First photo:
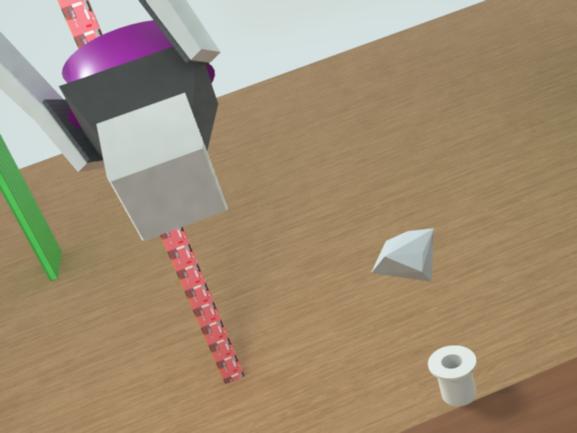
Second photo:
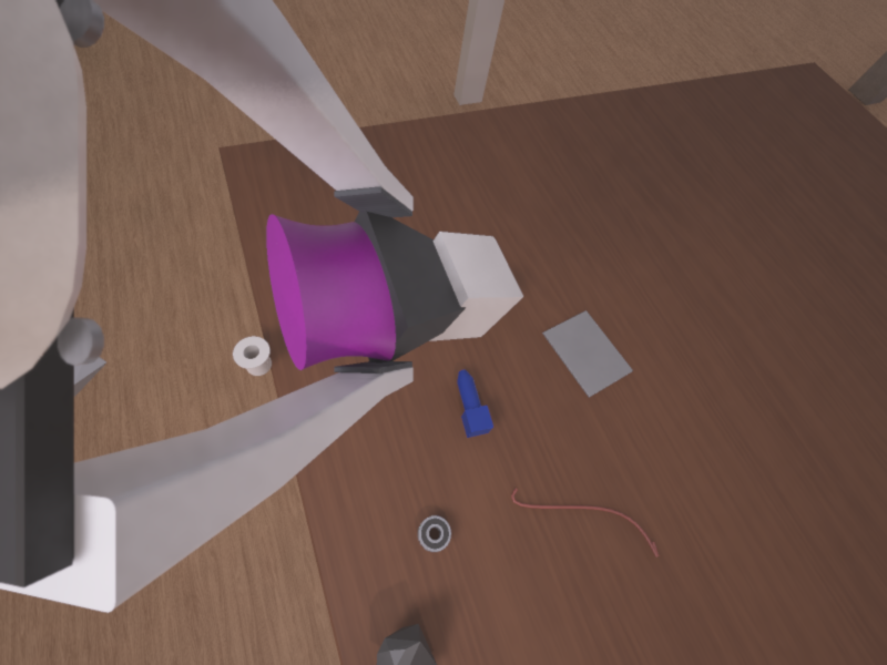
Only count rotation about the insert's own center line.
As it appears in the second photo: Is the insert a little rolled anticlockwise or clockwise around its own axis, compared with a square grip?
anticlockwise

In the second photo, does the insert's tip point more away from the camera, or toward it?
away

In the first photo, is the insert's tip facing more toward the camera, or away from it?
toward

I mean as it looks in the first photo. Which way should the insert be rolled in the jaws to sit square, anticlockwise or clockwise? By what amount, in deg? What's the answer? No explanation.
31° anticlockwise
